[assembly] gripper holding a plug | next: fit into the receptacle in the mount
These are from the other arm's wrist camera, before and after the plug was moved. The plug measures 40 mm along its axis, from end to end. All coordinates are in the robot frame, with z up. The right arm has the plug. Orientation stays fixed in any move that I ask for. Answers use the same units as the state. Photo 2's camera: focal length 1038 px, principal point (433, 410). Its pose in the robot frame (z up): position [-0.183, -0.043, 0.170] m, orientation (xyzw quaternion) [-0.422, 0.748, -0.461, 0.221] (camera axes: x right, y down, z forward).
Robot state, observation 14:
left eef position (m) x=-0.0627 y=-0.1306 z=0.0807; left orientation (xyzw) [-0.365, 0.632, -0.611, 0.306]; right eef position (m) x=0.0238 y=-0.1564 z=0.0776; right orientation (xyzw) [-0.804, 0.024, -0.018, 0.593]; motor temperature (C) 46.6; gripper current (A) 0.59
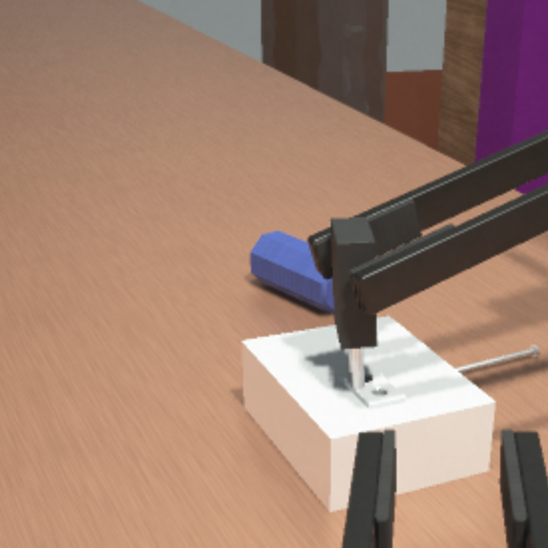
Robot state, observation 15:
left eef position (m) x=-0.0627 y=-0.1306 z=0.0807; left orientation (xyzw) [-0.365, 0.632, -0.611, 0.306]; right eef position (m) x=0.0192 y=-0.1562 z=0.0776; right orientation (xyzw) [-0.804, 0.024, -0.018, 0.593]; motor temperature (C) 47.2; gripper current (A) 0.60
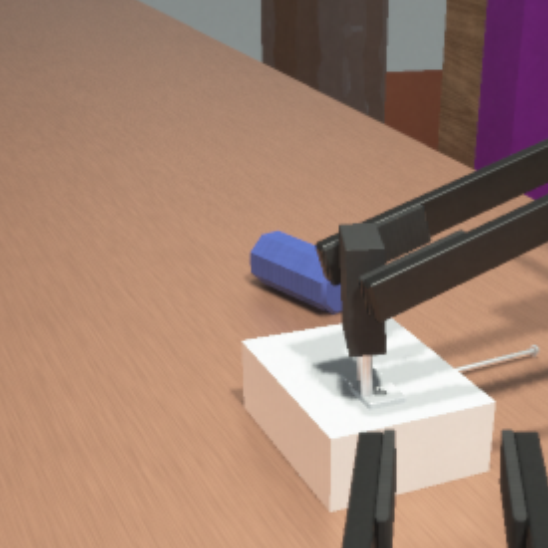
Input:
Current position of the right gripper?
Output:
x=0.0192 y=-0.1562 z=0.0776
